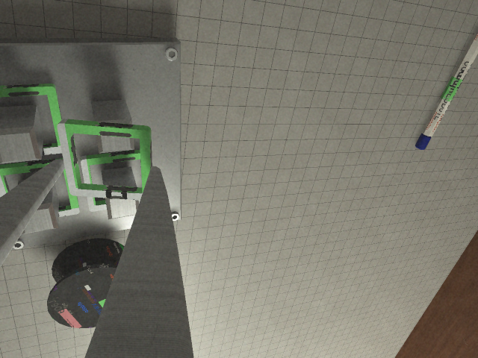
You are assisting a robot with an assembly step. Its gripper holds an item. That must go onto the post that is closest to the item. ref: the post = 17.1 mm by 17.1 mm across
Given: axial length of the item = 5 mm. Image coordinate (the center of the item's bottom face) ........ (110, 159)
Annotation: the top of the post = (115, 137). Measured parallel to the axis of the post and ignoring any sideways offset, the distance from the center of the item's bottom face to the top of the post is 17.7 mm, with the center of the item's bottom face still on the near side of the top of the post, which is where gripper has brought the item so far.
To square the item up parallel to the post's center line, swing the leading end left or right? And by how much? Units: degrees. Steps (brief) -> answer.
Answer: Leading end at (110, 159)
10 mm back along its center line: (103, 171)
If it were straight, that would be at (112, 171)
The difference has a component of 8.7 px left
At about 2.5 px/mm, that's 8.7 / 2.5 = 3.5 mm
Its rear end leans asin(3.5 / 10) = 20° that way, so its leading end points right
Final answer: 20 degrees left
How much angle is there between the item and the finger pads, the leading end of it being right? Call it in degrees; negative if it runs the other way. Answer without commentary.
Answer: 0
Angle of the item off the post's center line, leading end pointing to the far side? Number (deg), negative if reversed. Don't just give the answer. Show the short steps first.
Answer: Leading end at (110, 159)
10 mm back along its center line: (103, 171)
If it were straight, that would be at (112, 171)
The difference has a component of 0.2 px to the near side
At about 2.01 px/mm, that's 0.2 / 2.01 = 0.1 mm
Its rear end leans asin(0.1 / 10) = 1° that way, so its leading end points to the far side
Final answer: 1
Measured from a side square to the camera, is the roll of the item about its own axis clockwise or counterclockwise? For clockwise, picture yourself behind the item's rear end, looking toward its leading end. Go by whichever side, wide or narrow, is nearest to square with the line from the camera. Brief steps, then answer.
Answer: Across its leading end, its midline runs from (67, 156) to (152, 162)
Square to the camera, that would run from (69, 140) to (148, 177)
So it's rolled about 26° counterclockwise
Final answer: counterclockwise
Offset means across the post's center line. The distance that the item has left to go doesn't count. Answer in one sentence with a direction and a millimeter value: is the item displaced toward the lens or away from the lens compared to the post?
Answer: It is displaced 1.0 mm away from the lens.
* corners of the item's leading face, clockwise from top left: (60, 118), (151, 125), (153, 195), (73, 189)
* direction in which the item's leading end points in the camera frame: [-0.02, -0.56, 0.83]
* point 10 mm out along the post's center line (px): (118, 147)
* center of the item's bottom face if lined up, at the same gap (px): (119, 155)
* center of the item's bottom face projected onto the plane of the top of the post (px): (106, 141)
